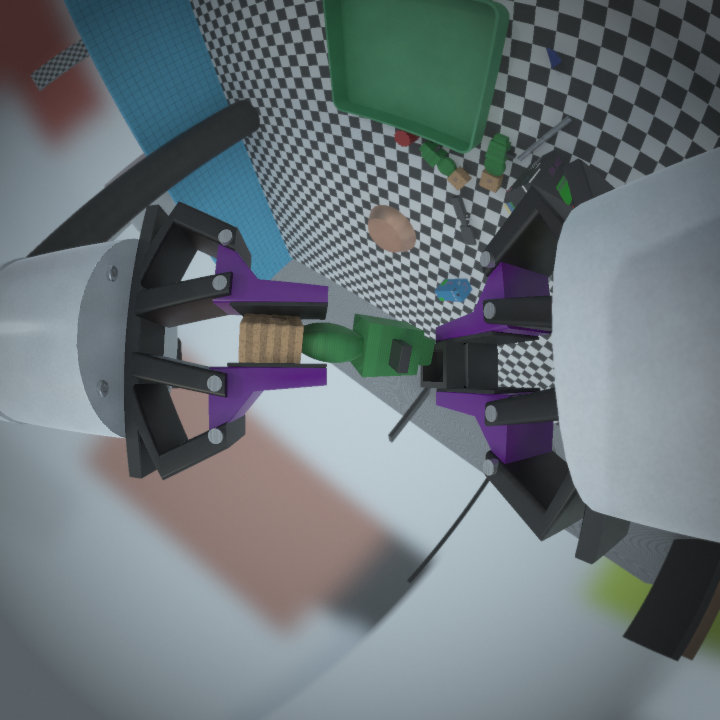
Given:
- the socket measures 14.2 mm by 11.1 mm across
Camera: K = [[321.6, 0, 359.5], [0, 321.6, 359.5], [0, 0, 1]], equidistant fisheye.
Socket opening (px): (432, 365)
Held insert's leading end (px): (426, 348)
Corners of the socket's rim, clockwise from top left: (422, 351), (442, 348), (442, 381), (423, 381)
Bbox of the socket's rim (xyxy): [422, 348, 442, 381]
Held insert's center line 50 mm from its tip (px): (284, 338)
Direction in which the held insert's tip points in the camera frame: [0.96, 0.05, 0.29]
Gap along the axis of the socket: 0.3 mm
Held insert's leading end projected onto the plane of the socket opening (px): (426, 348)
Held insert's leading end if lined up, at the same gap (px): (431, 365)

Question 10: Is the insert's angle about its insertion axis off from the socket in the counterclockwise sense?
No.

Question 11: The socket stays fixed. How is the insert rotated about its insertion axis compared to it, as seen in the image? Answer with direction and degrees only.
clockwise 20 degrees

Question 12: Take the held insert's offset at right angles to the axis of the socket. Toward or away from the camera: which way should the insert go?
Toward the camera

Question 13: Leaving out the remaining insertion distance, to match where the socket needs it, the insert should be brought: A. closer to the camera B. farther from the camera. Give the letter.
A

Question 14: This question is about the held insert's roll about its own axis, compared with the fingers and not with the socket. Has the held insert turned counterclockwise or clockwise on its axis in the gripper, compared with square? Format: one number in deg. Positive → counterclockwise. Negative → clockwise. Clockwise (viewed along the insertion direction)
-20

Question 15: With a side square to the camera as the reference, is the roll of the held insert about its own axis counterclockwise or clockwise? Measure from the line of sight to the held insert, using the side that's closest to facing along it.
Clockwise

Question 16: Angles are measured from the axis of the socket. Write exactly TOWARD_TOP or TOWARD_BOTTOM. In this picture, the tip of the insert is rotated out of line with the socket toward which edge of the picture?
TOWARD_BOTTOM

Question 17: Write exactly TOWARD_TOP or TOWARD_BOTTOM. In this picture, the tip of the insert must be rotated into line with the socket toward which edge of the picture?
TOWARD_TOP
